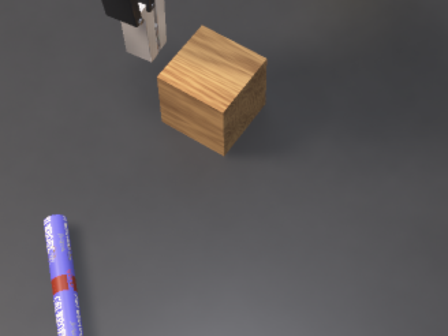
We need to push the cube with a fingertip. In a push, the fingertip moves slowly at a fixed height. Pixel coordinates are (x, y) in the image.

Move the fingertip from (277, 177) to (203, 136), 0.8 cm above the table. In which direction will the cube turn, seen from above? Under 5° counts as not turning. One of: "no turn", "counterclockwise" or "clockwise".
clockwise
